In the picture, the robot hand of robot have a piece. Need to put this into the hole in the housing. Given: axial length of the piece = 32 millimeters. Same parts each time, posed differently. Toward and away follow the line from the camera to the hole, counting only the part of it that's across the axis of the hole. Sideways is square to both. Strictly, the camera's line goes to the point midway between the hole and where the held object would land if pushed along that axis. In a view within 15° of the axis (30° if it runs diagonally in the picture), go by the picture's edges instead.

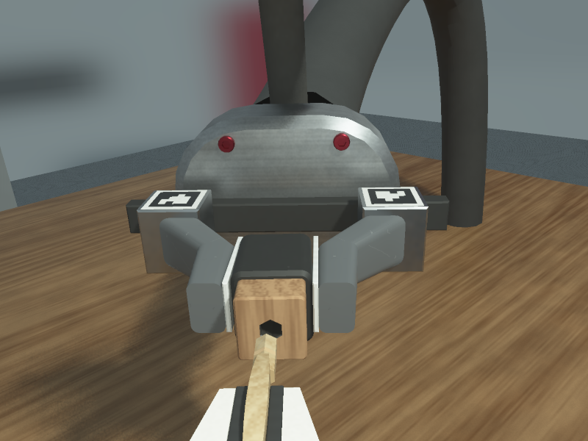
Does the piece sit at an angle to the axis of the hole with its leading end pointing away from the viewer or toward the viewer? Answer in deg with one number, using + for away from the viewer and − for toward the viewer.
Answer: 0
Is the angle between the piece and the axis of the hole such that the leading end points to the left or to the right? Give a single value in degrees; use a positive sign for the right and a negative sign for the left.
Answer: 0
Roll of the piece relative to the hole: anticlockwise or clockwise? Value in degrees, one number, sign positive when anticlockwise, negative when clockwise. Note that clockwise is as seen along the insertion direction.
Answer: 0

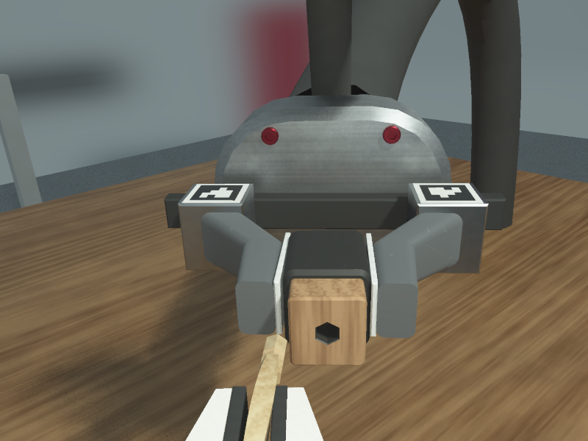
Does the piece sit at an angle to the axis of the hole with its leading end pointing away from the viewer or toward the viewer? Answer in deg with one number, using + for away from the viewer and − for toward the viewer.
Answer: 0
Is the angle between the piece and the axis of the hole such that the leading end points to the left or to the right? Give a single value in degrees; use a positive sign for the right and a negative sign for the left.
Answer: 3
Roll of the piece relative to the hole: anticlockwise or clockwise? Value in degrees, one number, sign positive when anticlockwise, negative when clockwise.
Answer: -9

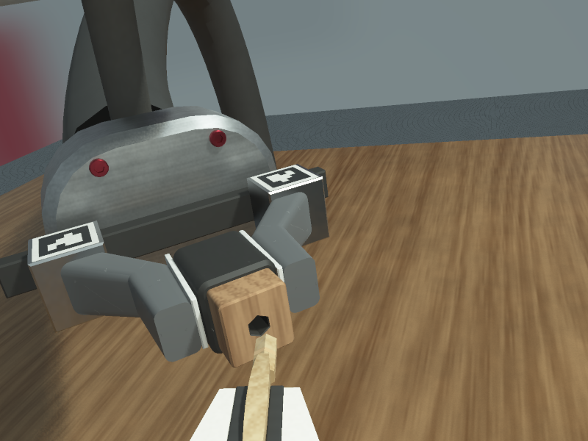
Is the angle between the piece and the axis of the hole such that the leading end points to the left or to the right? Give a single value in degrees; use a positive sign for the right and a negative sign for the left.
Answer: 25
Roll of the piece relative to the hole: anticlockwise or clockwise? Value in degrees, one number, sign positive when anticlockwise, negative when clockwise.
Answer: -6

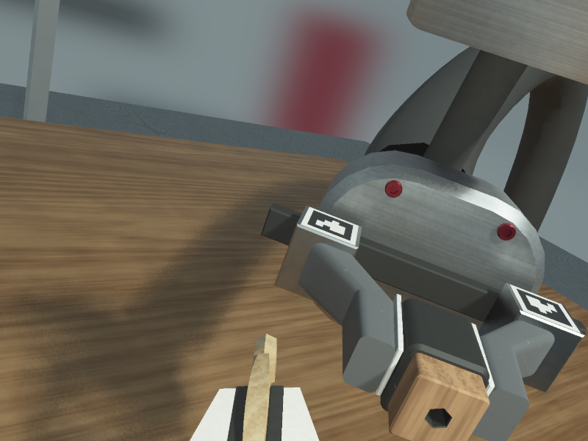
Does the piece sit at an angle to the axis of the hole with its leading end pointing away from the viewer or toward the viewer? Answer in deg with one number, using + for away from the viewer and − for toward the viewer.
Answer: -3
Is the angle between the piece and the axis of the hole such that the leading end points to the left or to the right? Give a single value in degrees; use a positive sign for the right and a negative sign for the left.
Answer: -8
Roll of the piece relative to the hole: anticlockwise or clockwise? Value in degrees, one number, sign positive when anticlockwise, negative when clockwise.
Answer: 20

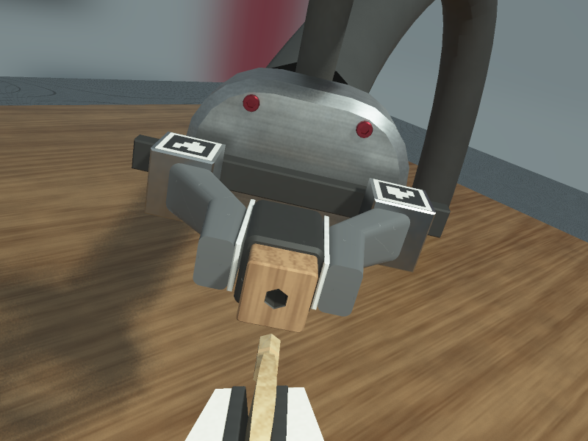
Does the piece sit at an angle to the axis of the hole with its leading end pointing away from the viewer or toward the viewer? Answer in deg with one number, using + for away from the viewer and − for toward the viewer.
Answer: 3
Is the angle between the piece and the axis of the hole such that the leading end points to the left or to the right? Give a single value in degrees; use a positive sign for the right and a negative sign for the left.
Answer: 1
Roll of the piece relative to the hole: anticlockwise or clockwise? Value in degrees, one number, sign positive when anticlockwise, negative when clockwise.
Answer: 1
